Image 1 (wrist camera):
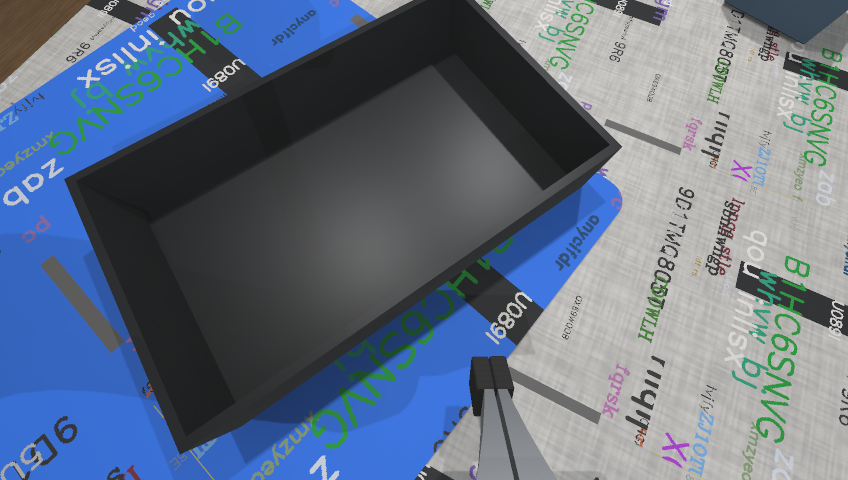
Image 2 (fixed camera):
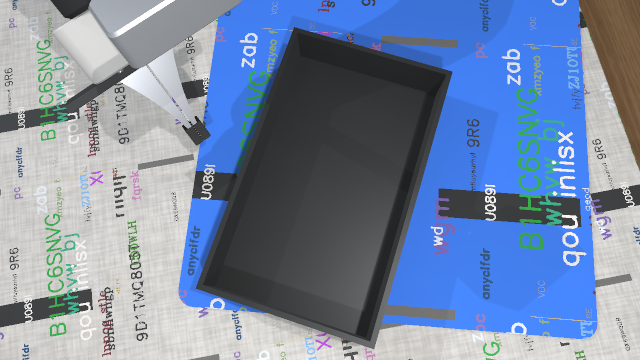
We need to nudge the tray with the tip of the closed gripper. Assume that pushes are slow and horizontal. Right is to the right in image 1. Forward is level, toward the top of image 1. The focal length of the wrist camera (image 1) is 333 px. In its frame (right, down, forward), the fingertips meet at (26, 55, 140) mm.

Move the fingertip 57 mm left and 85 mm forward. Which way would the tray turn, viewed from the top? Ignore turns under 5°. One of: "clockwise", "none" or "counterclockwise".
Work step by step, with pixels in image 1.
The push goes from (486, 370) to (361, 187).
In image 1, it goes mostly up.
The center of mass is at (359, 190). Projected to the push's height, it's at (354, 178).
The push's line passes through the center of mass.
Pushing up, through the center of mass, slides it with almost no turn.
Answer: none
